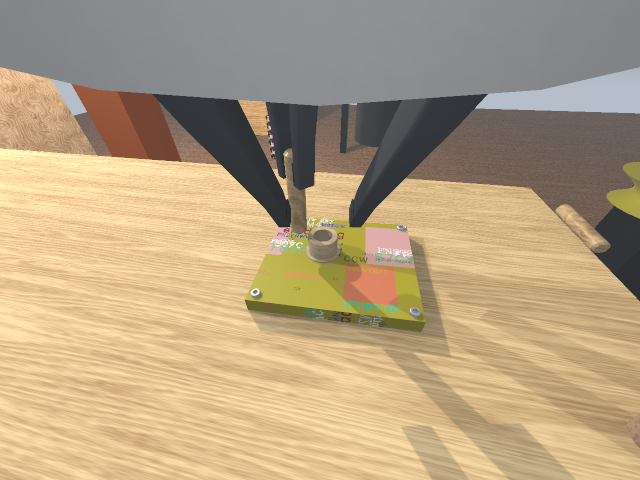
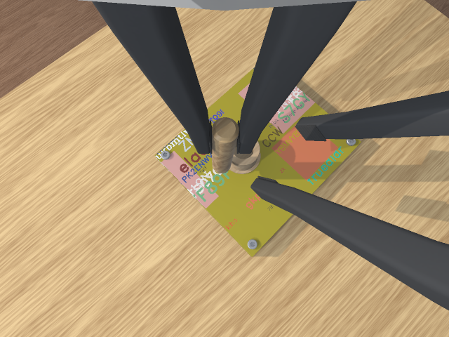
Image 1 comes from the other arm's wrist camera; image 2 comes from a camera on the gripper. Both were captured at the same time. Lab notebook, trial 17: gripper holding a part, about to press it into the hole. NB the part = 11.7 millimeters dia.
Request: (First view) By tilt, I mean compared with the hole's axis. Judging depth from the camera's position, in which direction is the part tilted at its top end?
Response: Toward the camera's position

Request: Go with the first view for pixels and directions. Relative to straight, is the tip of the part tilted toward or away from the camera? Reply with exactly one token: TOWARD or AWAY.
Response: AWAY

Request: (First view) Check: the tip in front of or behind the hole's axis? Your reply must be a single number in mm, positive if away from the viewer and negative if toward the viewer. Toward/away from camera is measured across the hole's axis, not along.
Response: 5.2

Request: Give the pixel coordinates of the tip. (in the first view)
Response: (299, 230)

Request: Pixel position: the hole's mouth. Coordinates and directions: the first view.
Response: (322, 235)

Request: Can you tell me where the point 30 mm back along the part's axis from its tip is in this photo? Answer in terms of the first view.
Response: (296, 195)

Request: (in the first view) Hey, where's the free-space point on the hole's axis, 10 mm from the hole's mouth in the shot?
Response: (322, 224)

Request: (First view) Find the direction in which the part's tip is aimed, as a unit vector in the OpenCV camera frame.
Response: [0.00, 0.74, 0.67]

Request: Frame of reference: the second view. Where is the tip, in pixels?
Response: (221, 164)

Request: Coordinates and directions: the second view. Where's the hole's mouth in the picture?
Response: (243, 148)

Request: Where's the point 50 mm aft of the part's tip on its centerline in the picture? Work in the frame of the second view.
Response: (224, 136)

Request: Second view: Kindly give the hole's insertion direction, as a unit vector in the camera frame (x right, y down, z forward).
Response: [0.00, 0.26, 0.97]

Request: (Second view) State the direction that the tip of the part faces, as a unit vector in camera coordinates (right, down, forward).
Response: [-0.04, 0.25, 0.97]

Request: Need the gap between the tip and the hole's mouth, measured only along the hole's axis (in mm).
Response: 1.8 mm

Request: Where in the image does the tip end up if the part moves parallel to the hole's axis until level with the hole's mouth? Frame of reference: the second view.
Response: (221, 165)

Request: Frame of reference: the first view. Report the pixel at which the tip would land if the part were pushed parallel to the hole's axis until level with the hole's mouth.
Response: (299, 231)

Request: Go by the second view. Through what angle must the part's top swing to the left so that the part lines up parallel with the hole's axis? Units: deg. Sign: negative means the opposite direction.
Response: 2.3
